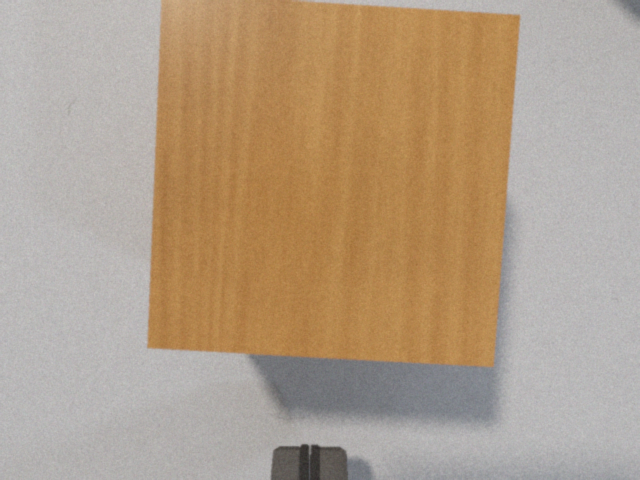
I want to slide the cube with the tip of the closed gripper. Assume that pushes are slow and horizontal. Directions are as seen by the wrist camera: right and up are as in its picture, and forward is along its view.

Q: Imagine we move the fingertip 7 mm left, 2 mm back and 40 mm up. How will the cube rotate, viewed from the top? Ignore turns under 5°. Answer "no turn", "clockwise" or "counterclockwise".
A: clockwise

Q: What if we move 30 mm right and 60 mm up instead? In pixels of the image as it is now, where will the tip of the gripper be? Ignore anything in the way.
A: (456, 162)
